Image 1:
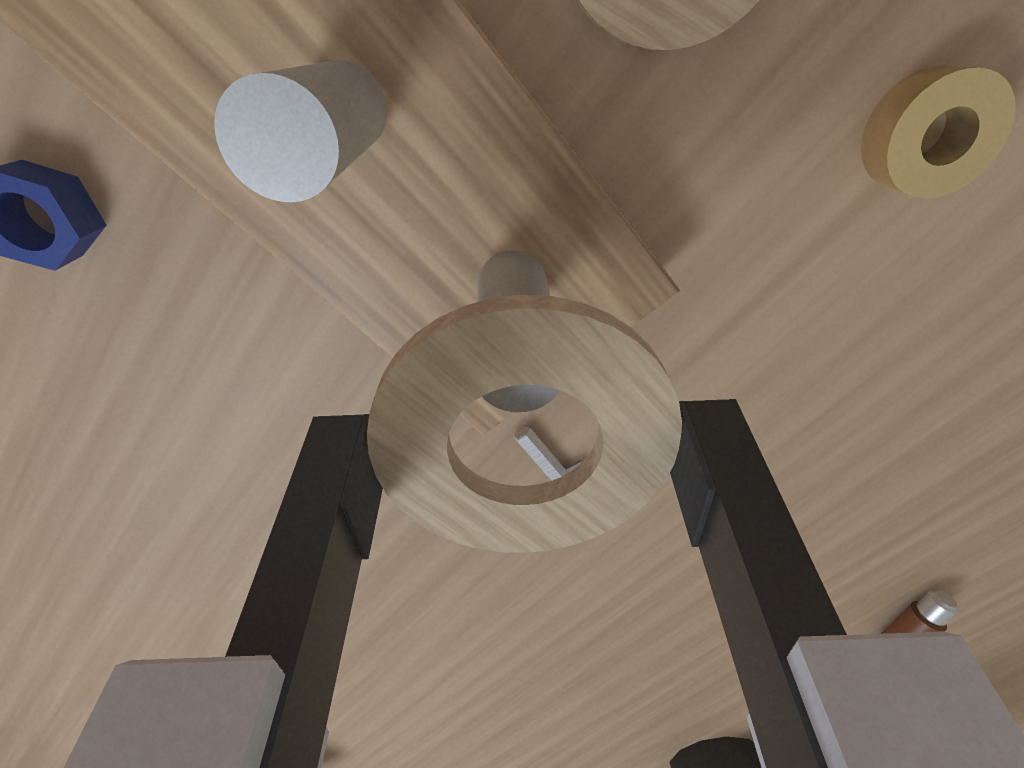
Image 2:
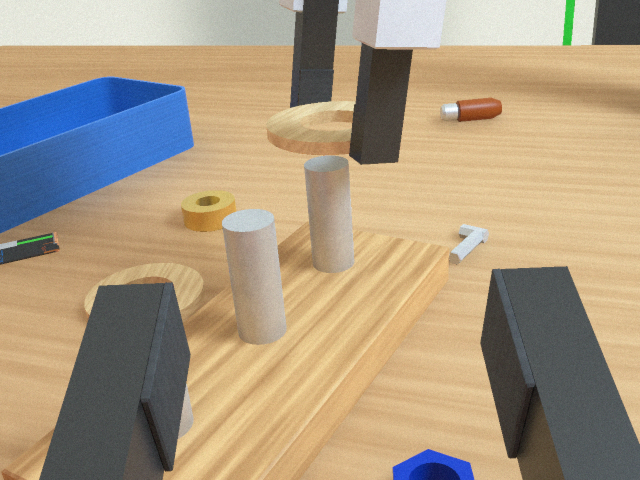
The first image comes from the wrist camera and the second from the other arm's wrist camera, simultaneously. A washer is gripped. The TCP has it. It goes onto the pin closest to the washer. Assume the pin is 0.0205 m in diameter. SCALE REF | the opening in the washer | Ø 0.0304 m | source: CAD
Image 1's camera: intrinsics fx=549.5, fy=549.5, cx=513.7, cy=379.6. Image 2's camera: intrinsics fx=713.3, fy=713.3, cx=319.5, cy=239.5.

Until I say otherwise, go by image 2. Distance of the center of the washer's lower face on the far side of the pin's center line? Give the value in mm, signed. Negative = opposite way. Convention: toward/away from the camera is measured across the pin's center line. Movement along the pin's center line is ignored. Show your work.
Image 2: leading end at [334, 132], pin at [326, 163]
Image 1: leading end at [524, 431], pin at [519, 374]
Let g be the gap along the axis, d the offset away from image 2's camera, and s the offset to the right in image 2
s ≈ 4.6 mm
In image 2 it looks 13.7 mm out along the axis: 0.93 g + 0.36 d = 13.7
In image 1 it looks 0.0 mm across the axis (right is positive): 0.92 d - 0.39 s = 0.0
Solving: g = 14.0 mm, d = 1.9 mm
Final answer: 1.9

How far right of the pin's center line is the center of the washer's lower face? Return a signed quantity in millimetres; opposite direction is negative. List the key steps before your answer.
Leading end at [334, 132], pin at [326, 163]
Gap along the axis ≈ 13.9 mm
Pushed straight on, it lands at [336, 161]
Its miss has a component of 10.0 px right
Scale that way ≈ 2.18 px/mm
Offset = 10.0 / 2.18 = 4.6 mm
Final answer: 4.6

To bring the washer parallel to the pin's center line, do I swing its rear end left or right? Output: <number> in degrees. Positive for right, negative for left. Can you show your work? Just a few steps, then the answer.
Leading end at [334, 132]
10 mm back along its center line: [333, 110]
If it were straight, that would be at [332, 110]
The difference has a component of 0.5 px right
At about 2.25 px/mm, that's 0.5 / 2.25 = 0.2 mm
Its rear end leans asin(0.2 / 10) = 1° that way, so its leading end points left
Final answer: -1

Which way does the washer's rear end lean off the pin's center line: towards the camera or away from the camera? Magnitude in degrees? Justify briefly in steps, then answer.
If it were straight, the washer would be seen about 71° from end-on
It's seen about 72° from end-on
Its rear end leans 72 - 71 = 1° away from the camera, so its leading end points towards the camera
Final answer: 1° away
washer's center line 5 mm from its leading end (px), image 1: [525, 447]
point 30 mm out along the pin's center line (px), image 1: [527, 465]
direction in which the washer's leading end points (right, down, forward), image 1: [-0.04, -0.55, 0.83]
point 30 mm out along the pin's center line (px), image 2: [321, 99]
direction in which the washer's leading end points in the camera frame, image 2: [0.05, 0.89, 0.45]
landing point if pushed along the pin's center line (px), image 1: [520, 393]
